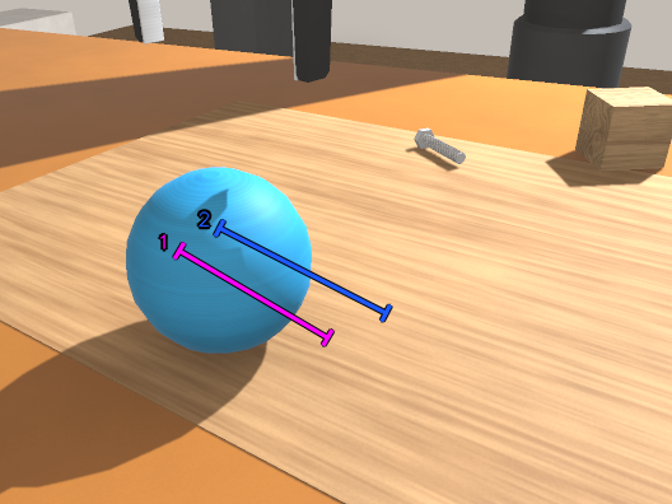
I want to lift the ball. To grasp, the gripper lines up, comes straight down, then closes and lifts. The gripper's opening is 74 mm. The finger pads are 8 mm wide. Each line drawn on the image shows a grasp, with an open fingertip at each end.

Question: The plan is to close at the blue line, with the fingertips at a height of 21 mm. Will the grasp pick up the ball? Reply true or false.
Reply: false
